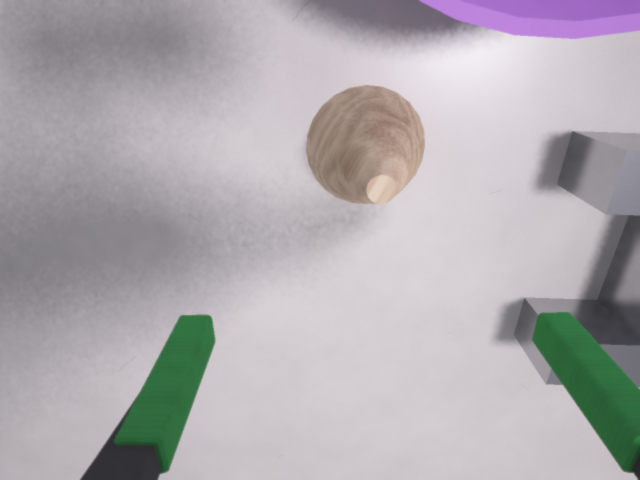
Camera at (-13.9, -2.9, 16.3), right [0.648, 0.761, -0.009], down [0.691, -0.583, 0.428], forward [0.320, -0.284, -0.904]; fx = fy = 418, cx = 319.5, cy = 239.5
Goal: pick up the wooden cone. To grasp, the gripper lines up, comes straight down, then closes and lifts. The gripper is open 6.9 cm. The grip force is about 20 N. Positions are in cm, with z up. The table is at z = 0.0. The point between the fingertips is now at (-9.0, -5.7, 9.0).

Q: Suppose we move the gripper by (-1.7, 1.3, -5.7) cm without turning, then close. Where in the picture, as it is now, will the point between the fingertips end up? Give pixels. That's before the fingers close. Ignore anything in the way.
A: (353, 163)

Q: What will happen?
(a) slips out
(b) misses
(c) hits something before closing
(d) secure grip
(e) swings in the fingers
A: d

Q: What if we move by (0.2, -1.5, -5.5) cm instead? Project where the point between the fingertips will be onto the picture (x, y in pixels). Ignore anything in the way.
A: (324, 255)

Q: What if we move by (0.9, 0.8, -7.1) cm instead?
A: (385, 212)
